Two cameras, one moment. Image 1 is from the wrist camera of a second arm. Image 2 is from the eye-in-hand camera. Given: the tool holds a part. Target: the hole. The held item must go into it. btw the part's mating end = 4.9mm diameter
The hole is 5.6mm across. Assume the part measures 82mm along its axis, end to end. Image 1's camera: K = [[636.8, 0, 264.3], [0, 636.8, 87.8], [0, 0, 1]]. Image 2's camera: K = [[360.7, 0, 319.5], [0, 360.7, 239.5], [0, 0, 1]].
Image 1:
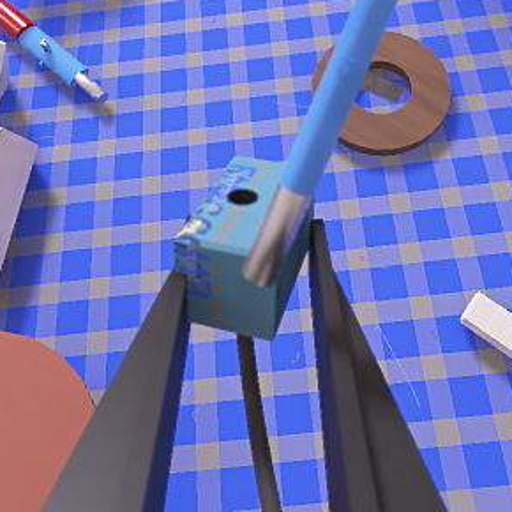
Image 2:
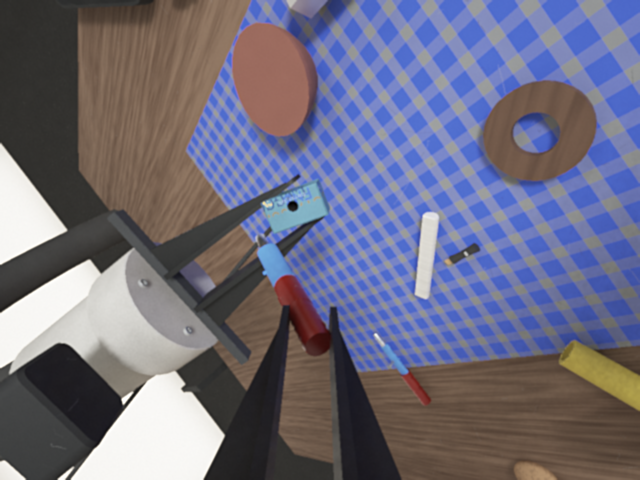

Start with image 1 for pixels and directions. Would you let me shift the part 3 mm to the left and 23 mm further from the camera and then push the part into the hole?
Not yet. Tilt the part's rear end 21° to the left and 16° nearer to the camera, pivoting on its tip. Then make that move, and slide it straight in.
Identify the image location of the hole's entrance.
x=242, y=197
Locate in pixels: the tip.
x=257, y=278
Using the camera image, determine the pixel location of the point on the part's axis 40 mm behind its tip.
x=373, y=9
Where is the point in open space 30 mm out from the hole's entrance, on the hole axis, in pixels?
x=245, y=29
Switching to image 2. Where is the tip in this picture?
x=260, y=237
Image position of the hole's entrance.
x=292, y=206
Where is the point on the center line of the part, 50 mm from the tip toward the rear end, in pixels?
x=289, y=290
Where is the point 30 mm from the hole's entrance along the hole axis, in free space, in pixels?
x=281, y=222
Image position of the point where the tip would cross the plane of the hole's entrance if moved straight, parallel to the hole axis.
x=260, y=237
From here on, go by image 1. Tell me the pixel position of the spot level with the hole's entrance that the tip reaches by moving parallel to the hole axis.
x=257, y=284
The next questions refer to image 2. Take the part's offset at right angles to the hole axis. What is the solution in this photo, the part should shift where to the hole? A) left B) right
B
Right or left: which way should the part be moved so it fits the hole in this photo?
right
